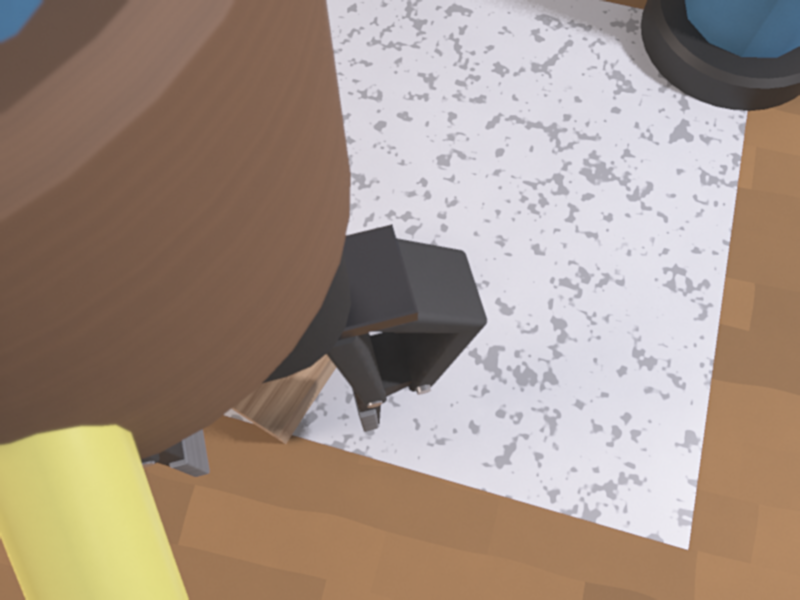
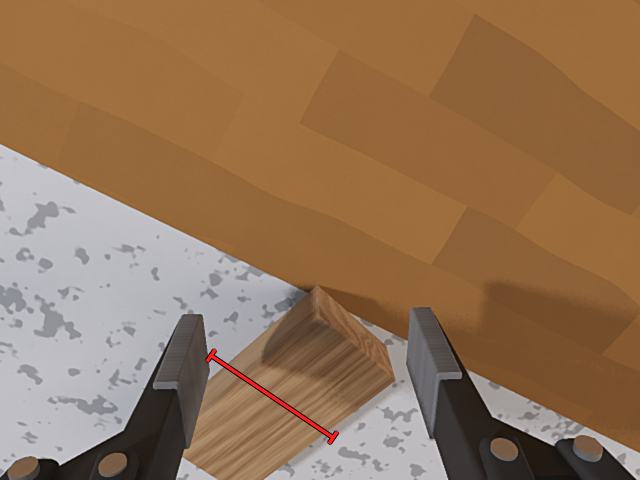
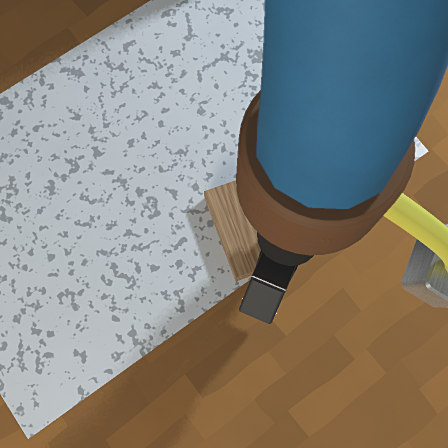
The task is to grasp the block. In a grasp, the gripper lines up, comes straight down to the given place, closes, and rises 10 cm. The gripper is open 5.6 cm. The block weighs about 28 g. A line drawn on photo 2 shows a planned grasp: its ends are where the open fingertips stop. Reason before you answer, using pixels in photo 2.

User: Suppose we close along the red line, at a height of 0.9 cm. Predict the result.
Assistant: Open fingertips: (211, 355) and (333, 437)
Way in: clear.
The fingers overlap it by 0.9 cm from their tips.
Width at the pads: 3.5 cm
Once gripped, the pads press on it head-on.
Weight: about 28 g
Center of mass: (278, 394), 0.2 cm horizontally from the middle of where it's gripped
The pads can hold that.
Answer: It's held firmly, and lifts cleanly.
